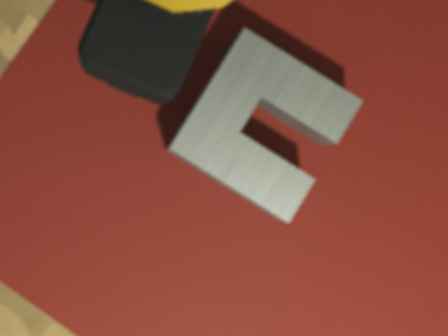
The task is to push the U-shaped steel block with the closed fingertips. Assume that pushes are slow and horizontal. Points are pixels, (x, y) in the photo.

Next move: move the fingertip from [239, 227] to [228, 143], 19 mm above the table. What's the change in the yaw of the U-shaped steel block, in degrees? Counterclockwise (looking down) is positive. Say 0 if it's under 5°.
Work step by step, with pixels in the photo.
In the photo, it goes mostly up.
The center of mass is at [256, 123].
The push's line passes left of the center of mass.
Pushing up, left of the center of mass, turns it clockwise.
Answer: -13
